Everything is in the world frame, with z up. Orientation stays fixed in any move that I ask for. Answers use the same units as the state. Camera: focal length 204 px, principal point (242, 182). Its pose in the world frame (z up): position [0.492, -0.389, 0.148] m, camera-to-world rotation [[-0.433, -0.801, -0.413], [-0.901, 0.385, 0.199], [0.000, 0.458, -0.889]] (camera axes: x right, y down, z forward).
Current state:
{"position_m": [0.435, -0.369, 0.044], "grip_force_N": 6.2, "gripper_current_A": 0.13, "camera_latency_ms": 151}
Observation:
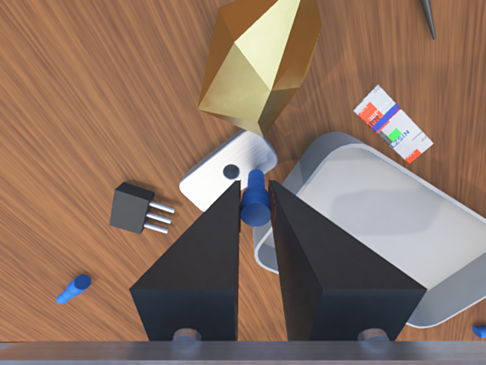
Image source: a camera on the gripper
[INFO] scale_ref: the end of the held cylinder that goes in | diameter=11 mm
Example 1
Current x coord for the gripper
0.435 m
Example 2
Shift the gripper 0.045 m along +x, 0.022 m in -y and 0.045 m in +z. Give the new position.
[0.480, -0.391, 0.089]
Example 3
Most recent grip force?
6.2 N
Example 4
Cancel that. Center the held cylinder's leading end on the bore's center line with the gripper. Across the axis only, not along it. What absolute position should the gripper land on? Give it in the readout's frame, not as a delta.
[0.442, -0.354, 0.044]
